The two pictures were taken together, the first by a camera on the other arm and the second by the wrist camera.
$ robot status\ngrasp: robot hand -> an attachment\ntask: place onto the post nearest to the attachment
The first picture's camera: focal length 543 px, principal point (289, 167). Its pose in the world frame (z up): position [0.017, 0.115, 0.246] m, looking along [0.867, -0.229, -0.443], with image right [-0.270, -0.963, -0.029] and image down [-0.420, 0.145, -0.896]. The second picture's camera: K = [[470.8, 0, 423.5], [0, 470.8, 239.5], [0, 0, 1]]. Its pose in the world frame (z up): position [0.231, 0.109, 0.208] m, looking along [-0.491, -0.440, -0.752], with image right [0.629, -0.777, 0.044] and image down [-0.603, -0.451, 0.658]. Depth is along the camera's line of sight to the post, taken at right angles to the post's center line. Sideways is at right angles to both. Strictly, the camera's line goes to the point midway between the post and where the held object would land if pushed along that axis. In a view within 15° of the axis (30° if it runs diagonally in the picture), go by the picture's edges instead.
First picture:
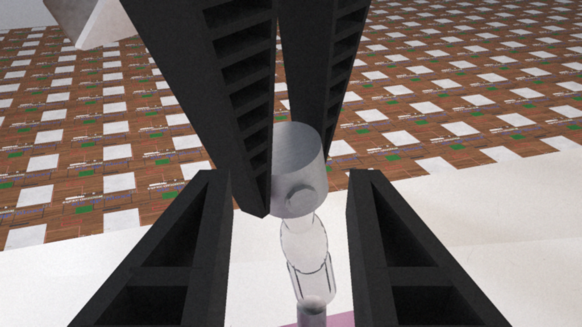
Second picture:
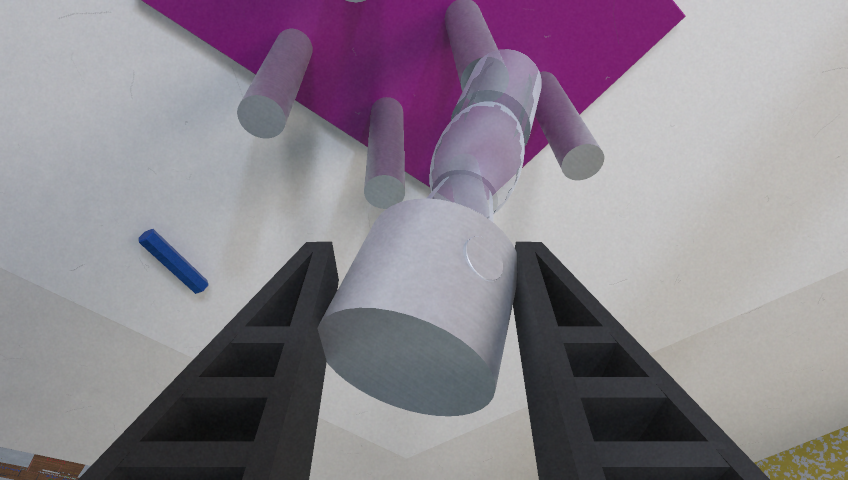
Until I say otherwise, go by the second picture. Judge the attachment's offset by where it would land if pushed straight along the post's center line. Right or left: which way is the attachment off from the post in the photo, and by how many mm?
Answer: Right, 5.0 mm
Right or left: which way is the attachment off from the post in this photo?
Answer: It's off to the right.
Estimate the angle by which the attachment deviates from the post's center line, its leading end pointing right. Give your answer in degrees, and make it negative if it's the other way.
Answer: 19
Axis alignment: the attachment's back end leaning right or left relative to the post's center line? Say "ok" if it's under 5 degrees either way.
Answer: left
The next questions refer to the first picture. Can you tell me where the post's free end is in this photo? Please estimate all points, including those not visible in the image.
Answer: (311, 305)
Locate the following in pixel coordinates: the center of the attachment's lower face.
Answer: (315, 290)
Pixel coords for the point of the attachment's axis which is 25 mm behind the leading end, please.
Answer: (308, 258)
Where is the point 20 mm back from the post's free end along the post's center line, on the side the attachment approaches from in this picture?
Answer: (310, 269)
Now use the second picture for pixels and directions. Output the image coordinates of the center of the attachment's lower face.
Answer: (505, 83)
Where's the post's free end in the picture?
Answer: (484, 81)
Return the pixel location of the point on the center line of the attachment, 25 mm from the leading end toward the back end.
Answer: (488, 131)
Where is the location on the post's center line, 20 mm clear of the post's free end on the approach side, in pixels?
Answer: (496, 113)
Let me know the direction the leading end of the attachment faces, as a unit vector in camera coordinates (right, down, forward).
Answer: [0.28, -0.68, 0.68]
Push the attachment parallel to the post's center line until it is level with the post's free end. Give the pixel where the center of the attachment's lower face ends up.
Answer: (502, 77)
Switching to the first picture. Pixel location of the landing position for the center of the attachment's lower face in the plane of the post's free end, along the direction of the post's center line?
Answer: (315, 298)
